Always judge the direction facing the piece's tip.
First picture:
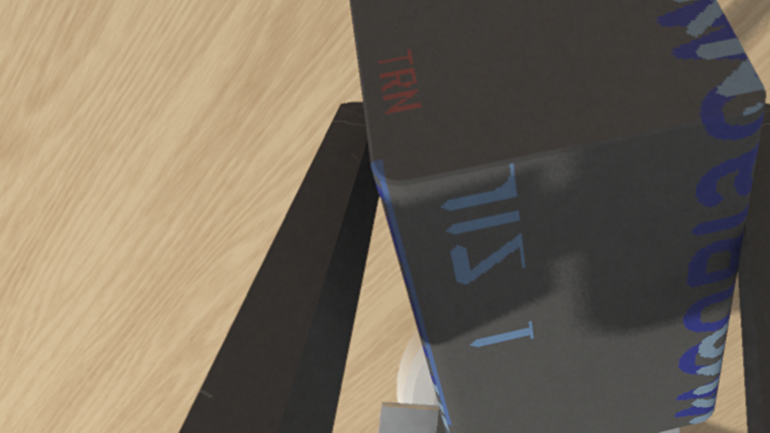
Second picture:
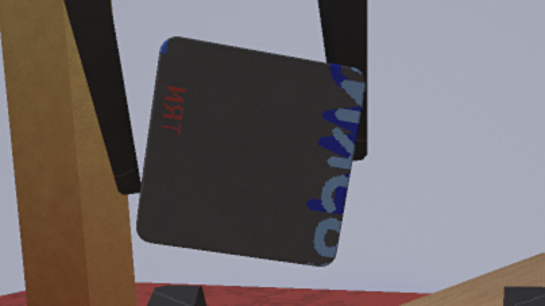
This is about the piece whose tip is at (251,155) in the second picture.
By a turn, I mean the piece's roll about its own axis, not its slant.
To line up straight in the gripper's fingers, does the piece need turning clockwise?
No
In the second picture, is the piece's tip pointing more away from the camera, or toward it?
Toward
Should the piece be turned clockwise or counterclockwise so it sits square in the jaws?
Counterclockwise
